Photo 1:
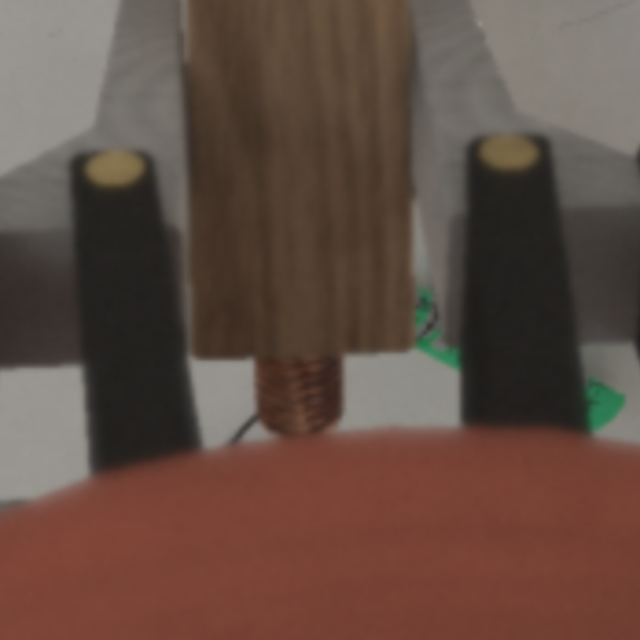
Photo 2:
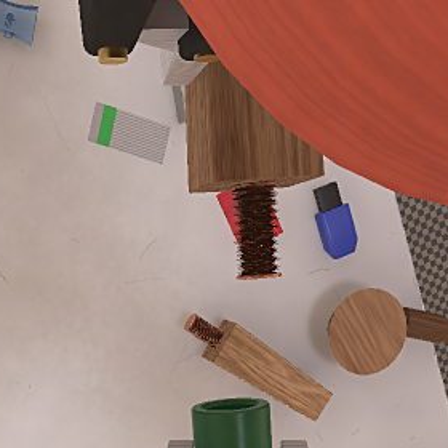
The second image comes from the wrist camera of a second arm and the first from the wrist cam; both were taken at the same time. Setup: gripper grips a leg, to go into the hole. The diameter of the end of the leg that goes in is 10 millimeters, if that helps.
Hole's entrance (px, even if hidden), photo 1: (230, 584)
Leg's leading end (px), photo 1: (299, 412)
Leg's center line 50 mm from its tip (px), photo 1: (293, 27)
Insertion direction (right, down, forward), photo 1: [0.03, 0.83, 0.55]
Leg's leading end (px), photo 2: (259, 278)
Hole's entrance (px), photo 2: (230, 404)
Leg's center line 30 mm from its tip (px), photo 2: (250, 123)
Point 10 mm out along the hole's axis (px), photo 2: (226, 358)
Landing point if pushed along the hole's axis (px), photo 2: (266, 399)
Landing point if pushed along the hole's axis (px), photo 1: (302, 571)
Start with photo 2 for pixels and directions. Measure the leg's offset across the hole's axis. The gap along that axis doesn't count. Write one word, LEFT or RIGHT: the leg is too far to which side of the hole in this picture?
RIGHT
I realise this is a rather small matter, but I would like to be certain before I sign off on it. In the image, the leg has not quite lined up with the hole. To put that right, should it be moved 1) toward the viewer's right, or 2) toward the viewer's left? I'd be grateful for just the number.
2
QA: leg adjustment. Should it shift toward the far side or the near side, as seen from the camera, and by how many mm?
Near side, 3.8 mm
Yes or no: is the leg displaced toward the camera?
No
